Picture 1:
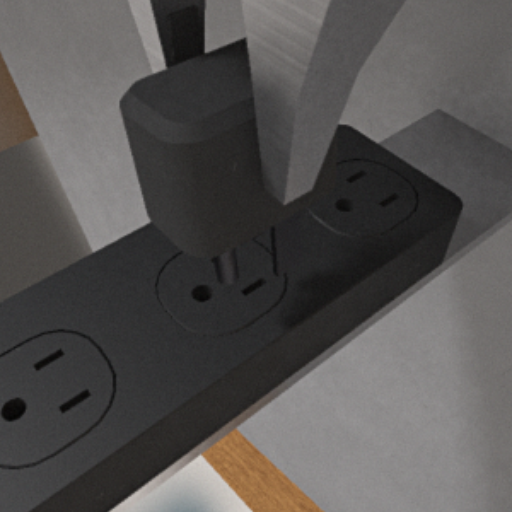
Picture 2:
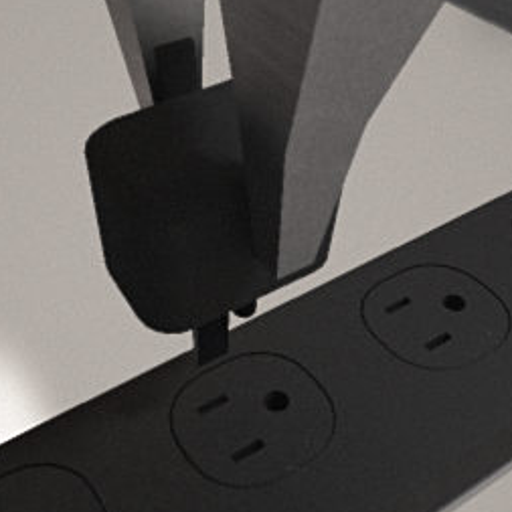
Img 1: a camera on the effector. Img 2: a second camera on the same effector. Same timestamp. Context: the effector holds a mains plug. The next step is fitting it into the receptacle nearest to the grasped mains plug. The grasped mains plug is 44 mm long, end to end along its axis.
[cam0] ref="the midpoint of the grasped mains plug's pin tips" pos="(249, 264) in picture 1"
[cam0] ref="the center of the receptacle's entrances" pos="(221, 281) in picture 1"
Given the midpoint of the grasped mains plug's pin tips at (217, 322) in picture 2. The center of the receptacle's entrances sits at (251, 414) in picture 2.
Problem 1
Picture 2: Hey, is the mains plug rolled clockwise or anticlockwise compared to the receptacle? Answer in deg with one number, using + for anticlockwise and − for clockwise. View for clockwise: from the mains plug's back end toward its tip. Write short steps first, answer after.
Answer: Across its tip, its midline runs from (178, 340) to (254, 304)
Matched to the receptacle, that would run from (179, 341) to (253, 304)
So it's rolled about 1° clockwise
Answer: -1
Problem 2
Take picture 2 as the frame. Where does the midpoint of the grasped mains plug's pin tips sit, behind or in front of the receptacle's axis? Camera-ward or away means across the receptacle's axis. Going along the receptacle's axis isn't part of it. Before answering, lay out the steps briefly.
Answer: Picture 2: tip at (217, 322), receptacle at (251, 414)
Picture 1: tip at (249, 264), receptacle at (221, 281)
Let g be the gap along the axis, d the offset away from picture 2's camera, and s the offset to the right in picture 2
s ≈ -5.9 mm
In picture 2 it looks 17.2 mm out along the axis: 0.56 g + 0.83 d + 0.03 s = 17.2
In picture 1 it looks 3.0 mm out along the axis: 0.62 g - 0.78 d - 0.03 s = 3.0
Solving: g = 16.7 mm, d = 9.7 mm
Answer: Behind
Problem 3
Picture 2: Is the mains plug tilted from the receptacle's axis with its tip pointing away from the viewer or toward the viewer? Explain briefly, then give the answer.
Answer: Tip at (217, 322)
30 mm back along its center line: (219, 206)
If it were straight, that would be at (208, 193)
The difference has a component of 12.3 px toward the viewer
At about 4.06 px/mm, that's 12.3 / 4.06 = 3.0 mm
Its back end leans asin(3.0 / 30) = 6° that way, so its tip points away from the viewer
Answer: Away
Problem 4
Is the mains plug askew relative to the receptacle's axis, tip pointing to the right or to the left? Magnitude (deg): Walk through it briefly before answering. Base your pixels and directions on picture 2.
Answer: Tip at (217, 322)
30 mm back along its center line: (219, 206)
If it were straight, that would be at (208, 193)
The difference has a component of 10.4 px to the right
At about 6.52 px/mm, that's 10.4 / 6.52 = 1.6 mm
Its back end leans asin(1.6 / 30) = 3° that way, so its tip points to the left
Answer: 3° left
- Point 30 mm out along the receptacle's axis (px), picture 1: (214, 192)
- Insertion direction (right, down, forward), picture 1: [0.03, 0.67, 0.74]
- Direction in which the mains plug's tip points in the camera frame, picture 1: [0.09, 0.74, 0.67]
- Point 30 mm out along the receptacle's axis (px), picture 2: (250, 310)
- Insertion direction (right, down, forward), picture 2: [0.03, 0.67, 0.74]
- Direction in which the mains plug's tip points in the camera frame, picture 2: [-0.03, 0.60, 0.80]
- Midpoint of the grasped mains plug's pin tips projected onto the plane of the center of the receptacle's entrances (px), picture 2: (220, 376)
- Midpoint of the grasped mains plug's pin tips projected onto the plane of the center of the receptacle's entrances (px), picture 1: (250, 310)
